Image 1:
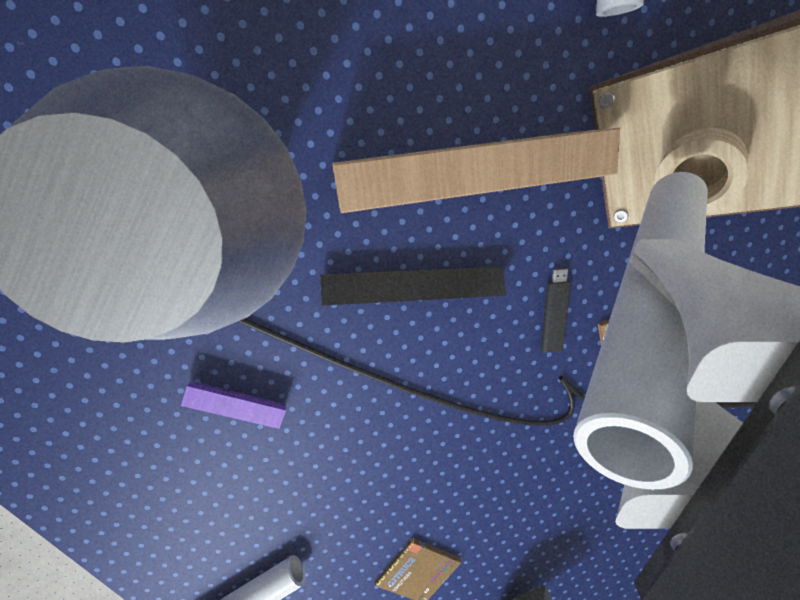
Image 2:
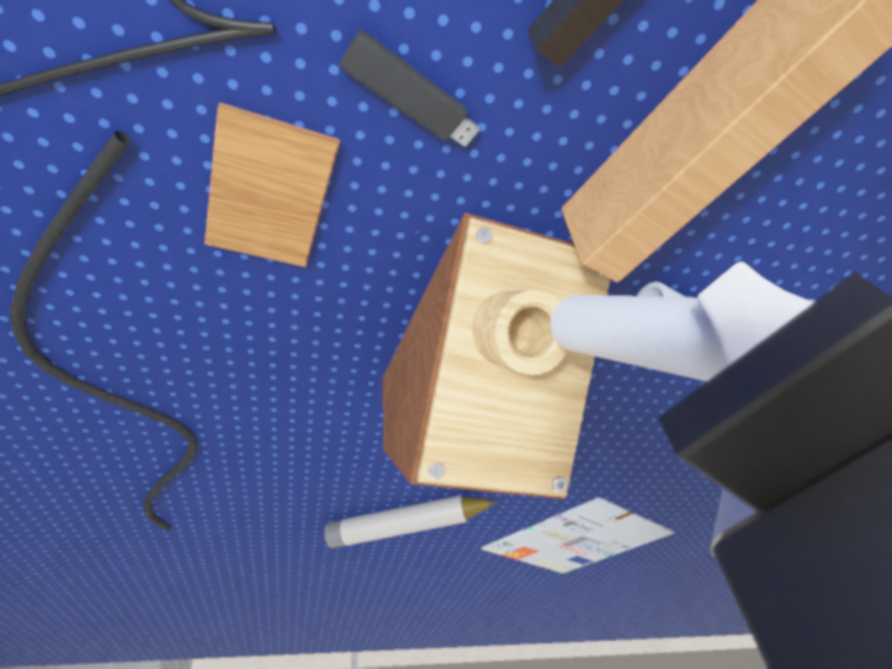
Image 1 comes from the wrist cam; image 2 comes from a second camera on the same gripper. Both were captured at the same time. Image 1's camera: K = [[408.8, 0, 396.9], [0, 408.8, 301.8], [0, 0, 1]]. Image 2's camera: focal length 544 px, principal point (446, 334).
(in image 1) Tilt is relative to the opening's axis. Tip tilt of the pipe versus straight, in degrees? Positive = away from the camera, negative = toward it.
-3°
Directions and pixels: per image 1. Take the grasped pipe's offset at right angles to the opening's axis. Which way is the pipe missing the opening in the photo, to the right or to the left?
It's missing it to the left.
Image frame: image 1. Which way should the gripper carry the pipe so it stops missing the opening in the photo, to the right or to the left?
It should carry it to the right.
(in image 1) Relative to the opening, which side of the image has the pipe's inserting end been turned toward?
Left
